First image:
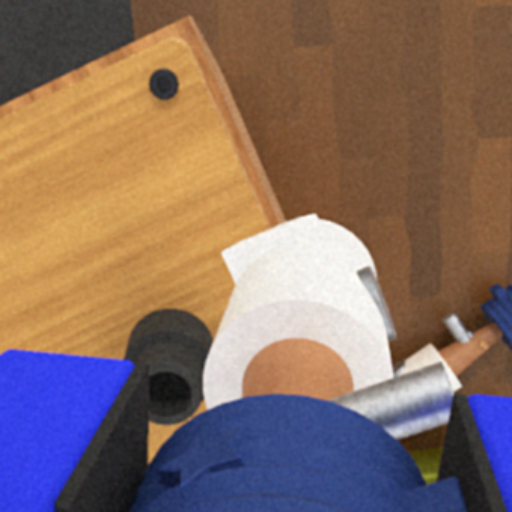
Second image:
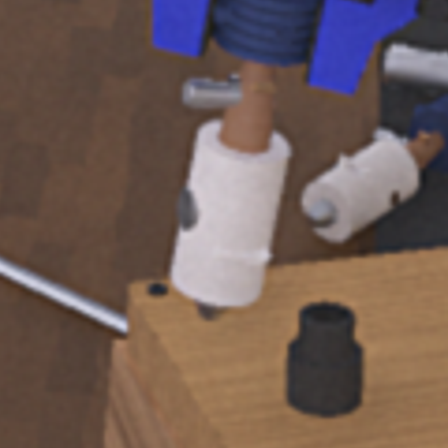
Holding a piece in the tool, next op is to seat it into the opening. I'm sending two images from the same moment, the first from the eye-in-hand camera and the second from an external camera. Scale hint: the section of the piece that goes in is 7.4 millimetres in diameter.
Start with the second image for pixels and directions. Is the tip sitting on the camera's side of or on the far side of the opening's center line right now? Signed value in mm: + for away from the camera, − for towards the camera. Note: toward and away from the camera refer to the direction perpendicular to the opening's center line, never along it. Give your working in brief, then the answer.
The second image: tip at (209, 315), opening at (327, 313)
The first image: tip at (309, 269), opening at (165, 395)
Let g be the gap along the axis, d the offset away from the second image's camera, and s the offset to the right in the second image
s ≈ -22.6 mm
In the second image it looks -1.6 mm out along the axis: 0.89 g + 0.45 d + 0.01 s = -1.6
In the first image it looks -18.8 mm out along the axis: 0.46 g + 0.86 d + 0.21 s = -18.8
Solving: g = 9.2 mm, d = -21.3 mm
Answer: -21.3

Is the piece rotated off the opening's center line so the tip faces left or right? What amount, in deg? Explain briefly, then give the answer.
Tip at (209, 315)
50 mm back along its center line: (257, 74)
If it were straight, that would be at (217, 67)
The difference has a component of 40.7 px right
At about 5.42 px/mm, that's 40.7 / 5.42 = 7.5 mm
Its tail end leans asin(7.5 / 50) = 9° that way, so its tip points left
Answer: left, 9 degrees

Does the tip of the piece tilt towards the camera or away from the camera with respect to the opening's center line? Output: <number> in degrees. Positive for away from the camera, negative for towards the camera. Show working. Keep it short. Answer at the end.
If it were straight, the piece would be seen about 63° from end-on
It's seen about 62° from end-on
Its tail end leans 63 - 62 = 1° towards the camera, so its tip points away from the camera
Answer: 1
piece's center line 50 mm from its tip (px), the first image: (289, 473)
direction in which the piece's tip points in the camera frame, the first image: [0.06, -0.41, 0.91]
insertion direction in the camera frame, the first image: [-0.09, -0.42, 0.90]
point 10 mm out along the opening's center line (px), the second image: (329, 266)
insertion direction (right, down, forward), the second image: [-0.03, 0.97, 0.23]
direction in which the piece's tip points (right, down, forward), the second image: [-0.17, 0.95, 0.25]
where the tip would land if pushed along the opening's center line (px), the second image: (207, 359)
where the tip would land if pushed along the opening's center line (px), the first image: (302, 250)

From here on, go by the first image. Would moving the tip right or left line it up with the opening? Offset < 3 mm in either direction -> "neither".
left

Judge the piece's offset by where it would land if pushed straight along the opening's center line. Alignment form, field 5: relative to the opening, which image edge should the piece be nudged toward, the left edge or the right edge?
Left edge

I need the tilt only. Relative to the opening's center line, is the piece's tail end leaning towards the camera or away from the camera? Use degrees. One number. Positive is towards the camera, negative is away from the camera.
1
